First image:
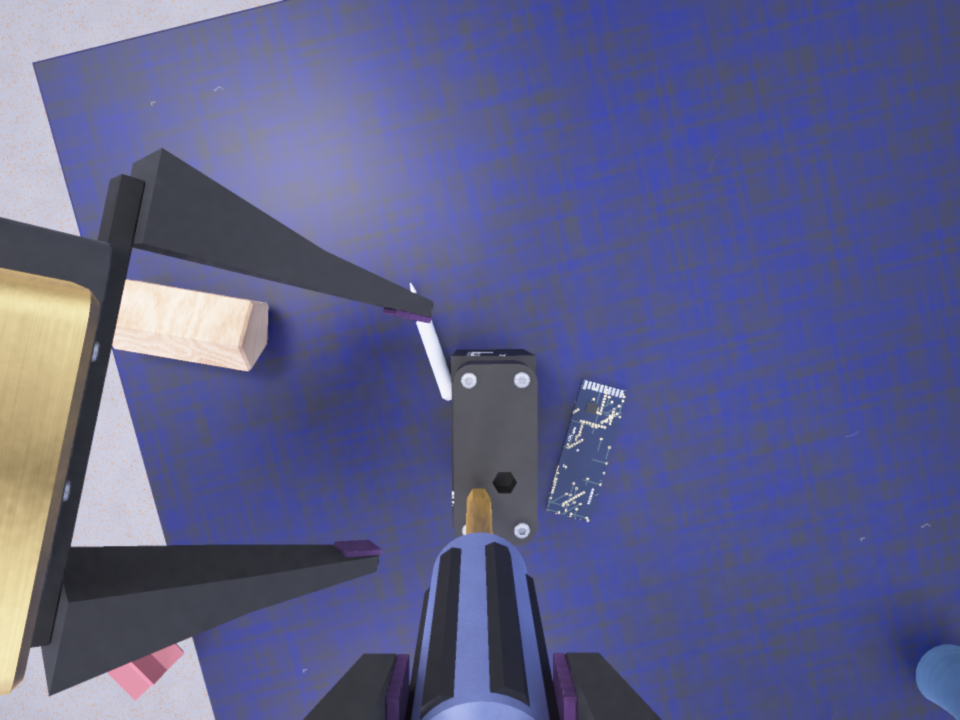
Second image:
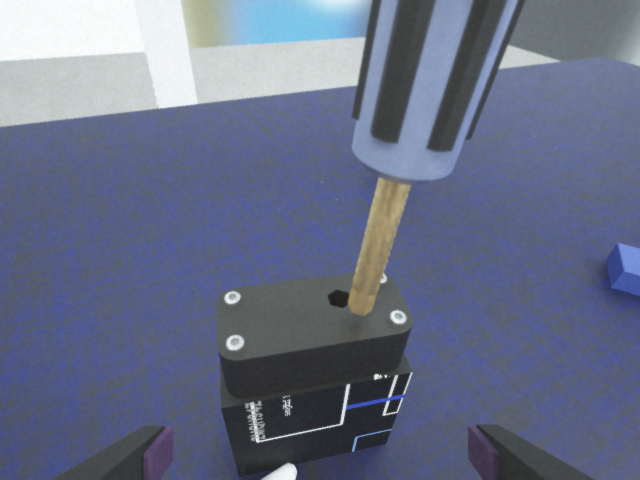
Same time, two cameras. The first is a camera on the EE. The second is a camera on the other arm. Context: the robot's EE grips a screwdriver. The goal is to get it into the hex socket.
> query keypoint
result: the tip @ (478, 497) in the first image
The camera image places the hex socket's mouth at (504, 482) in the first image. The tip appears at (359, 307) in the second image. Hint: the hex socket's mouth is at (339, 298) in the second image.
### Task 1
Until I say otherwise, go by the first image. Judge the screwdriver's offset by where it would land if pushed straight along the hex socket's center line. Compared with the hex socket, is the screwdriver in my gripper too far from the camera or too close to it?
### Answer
It's too far from the camera.

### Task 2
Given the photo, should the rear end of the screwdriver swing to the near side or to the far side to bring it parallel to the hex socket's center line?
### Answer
near side

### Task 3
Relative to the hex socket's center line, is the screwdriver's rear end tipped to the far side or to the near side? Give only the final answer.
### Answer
far side

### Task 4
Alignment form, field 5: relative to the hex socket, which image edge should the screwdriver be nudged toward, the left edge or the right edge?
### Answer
Right edge

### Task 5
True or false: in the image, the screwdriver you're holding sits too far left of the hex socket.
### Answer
True

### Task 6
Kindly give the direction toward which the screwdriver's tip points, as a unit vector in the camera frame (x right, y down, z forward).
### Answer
[-0.01, -0.14, 0.99]

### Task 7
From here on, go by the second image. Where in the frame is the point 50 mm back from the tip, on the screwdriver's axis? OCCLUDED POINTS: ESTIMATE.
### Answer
(398, 168)

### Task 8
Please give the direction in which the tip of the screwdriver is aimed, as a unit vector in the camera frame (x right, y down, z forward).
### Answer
[-0.12, 0.78, 0.62]

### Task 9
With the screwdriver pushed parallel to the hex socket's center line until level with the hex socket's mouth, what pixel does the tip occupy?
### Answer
(357, 317)

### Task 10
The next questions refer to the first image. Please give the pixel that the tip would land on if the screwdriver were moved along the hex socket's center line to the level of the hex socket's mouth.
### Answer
(478, 493)
